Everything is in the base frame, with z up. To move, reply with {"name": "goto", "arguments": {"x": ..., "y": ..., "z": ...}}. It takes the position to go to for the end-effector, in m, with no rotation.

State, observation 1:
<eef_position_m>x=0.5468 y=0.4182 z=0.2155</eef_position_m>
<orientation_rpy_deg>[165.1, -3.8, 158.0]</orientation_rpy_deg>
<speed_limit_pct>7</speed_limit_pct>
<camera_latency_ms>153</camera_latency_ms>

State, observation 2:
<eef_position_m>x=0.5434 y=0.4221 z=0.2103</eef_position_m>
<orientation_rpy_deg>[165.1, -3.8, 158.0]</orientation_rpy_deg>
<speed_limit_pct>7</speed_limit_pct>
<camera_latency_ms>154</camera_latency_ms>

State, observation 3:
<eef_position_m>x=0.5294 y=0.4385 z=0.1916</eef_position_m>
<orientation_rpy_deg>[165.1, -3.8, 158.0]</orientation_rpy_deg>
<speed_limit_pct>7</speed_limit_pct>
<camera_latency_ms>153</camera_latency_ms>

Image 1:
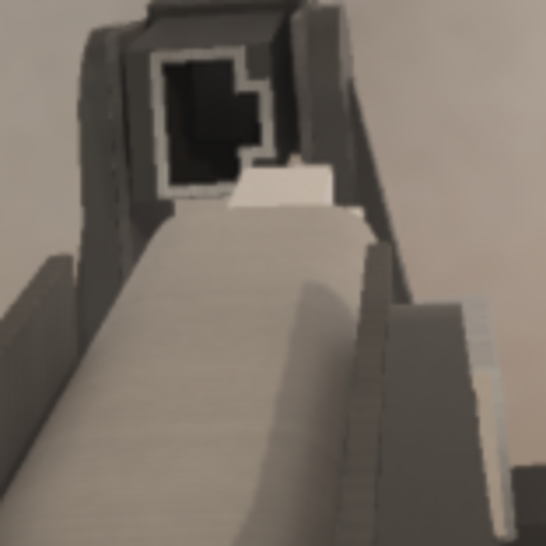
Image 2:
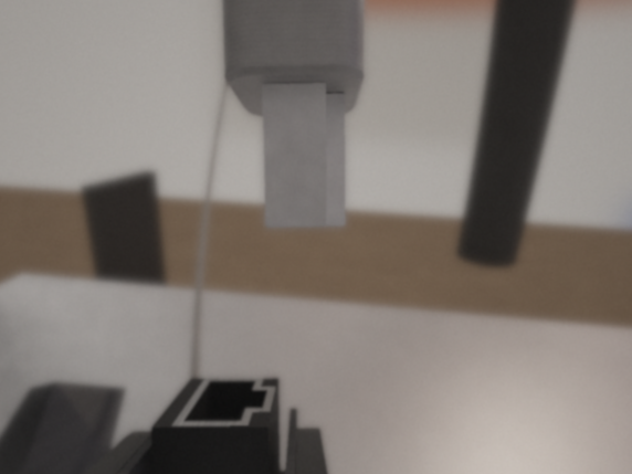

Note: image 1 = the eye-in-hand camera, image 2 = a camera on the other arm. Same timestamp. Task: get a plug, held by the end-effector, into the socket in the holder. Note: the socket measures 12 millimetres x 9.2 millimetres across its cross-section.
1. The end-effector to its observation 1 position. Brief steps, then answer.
Now at x=0.5294 y=0.4385 z=0.1916
Move by x=0.0174 y=-0.0203 z=0.0239
x: 0.5294 + 0.0174 = 0.5468
y: 0.4385 - 0.0203 = 0.4182
z: 0.1916 + 0.0239 = 0.2155
=> {"name": "goto", "arguments": {"x": 0.5468, "y": 0.4182, "z": 0.2155}}
